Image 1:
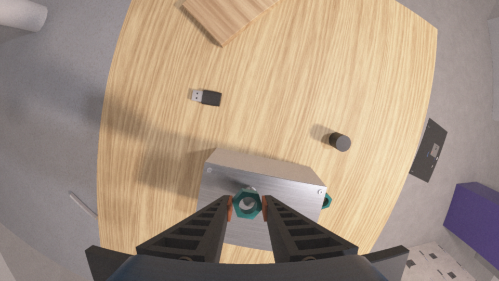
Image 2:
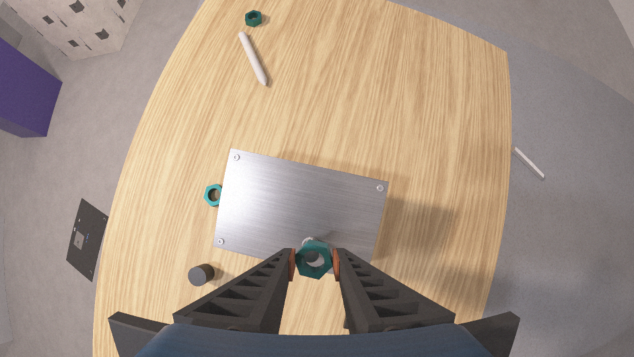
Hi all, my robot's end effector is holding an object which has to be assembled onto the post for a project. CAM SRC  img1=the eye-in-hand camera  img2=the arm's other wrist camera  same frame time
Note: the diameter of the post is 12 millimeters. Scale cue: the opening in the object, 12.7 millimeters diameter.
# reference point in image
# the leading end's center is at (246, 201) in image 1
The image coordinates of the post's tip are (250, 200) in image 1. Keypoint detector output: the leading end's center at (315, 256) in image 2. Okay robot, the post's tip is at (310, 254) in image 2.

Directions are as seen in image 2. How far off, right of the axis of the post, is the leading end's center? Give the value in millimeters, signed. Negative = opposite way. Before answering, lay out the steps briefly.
Leading end at (315, 256), post at (310, 254)
Gap along the axis ≈ 4.6 mm
Pushed straight on, it lands at (315, 254)
Its miss has a component of 4.9 px right
Scale that way ≈ 1.67 px/mm
Offset = 4.9 / 1.67 = 2.9 mm
Final answer: 2.9

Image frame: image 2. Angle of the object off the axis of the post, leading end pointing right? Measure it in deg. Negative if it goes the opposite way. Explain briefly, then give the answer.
Leading end at (315, 256)
10 mm back along its center line: (312, 261)
If it were straight, that would be at (315, 261)
The difference has a component of 2.2 px left
At about 1.83 px/mm, that's 2.2 / 1.83 = 1.2 mm
Its back end leans asin(1.2 / 10) = 7° that way, so its leading end points right
Final answer: 7
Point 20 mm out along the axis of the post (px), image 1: (250, 208)
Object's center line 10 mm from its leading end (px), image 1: (248, 205)
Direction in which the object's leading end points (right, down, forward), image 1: [-0.12, 0.01, 0.99]
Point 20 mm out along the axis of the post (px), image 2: (309, 264)
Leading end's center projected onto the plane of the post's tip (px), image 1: (246, 199)

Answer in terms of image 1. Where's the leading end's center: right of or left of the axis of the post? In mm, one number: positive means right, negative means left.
-2.9
